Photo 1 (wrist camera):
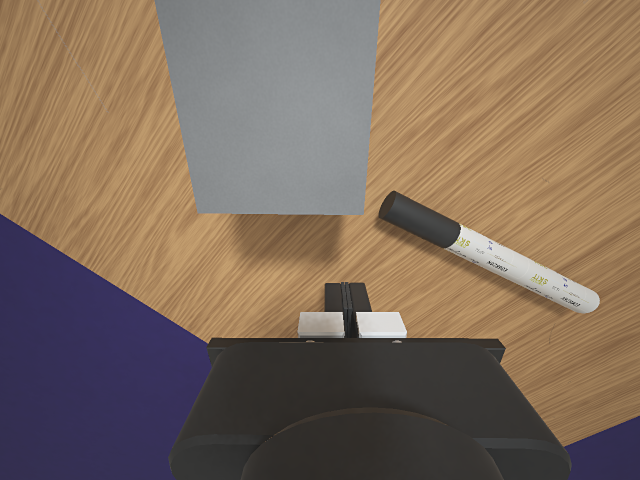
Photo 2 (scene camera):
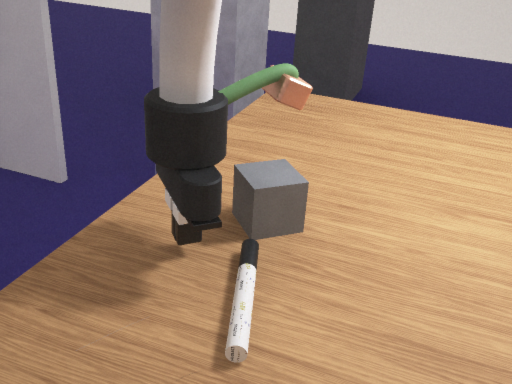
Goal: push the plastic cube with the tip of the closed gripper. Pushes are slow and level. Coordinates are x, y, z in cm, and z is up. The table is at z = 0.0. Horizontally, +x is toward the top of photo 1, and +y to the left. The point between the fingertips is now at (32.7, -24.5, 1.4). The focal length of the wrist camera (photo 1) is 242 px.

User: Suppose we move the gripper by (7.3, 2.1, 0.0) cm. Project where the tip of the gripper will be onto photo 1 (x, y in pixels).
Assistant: (306, 171)

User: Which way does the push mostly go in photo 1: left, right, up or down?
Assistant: up

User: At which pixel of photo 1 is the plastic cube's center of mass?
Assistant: (288, 125)

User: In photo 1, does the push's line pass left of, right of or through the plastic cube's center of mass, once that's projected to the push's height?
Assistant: Through it

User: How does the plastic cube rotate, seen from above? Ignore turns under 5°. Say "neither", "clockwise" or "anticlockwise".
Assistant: neither
